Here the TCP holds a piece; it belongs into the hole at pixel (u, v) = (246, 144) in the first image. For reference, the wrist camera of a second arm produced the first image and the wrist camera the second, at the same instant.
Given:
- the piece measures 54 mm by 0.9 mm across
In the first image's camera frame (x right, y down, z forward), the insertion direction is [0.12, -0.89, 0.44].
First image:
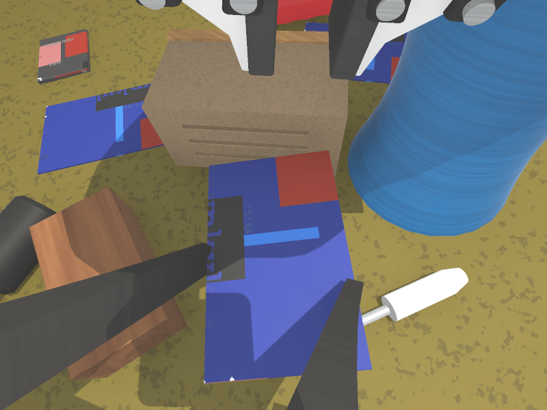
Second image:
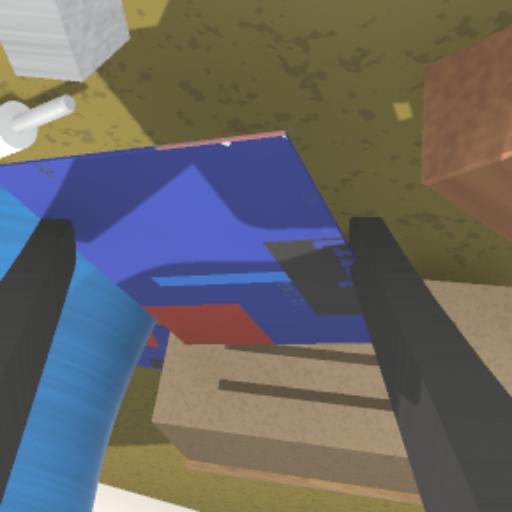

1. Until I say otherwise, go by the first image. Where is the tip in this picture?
x=268, y=158
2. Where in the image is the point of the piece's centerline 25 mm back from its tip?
x=272, y=207
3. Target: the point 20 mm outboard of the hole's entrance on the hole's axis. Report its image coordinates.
x=239, y=181
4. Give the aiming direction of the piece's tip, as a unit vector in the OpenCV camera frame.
[-0.08, -0.88, 0.46]
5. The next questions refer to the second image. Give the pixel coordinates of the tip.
x=288, y=342
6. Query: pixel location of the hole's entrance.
x=335, y=355
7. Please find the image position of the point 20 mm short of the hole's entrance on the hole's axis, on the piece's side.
x=330, y=326
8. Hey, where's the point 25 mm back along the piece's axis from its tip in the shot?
x=252, y=301
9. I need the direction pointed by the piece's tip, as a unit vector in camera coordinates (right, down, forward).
[0.38, 0.56, 0.74]
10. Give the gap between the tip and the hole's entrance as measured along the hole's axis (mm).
7
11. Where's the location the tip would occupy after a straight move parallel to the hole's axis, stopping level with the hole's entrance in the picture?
x=291, y=352
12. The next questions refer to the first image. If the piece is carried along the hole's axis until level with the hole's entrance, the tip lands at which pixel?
x=270, y=145
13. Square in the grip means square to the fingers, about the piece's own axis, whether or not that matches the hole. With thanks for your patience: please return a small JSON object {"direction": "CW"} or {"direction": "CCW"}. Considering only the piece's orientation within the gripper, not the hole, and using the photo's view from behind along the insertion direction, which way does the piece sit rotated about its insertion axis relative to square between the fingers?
{"direction": "CW"}
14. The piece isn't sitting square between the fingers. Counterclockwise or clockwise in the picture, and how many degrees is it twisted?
Clockwise, 8°
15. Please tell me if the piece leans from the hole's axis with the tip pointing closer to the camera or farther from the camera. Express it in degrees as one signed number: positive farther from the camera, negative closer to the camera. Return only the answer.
3
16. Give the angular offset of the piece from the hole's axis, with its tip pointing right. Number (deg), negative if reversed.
-11
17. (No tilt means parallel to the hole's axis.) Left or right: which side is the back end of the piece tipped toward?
Right
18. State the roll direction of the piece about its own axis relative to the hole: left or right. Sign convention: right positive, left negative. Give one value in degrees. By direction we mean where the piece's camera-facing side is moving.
-3
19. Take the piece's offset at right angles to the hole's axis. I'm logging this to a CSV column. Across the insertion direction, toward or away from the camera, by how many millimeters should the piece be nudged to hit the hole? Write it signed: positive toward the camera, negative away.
-3
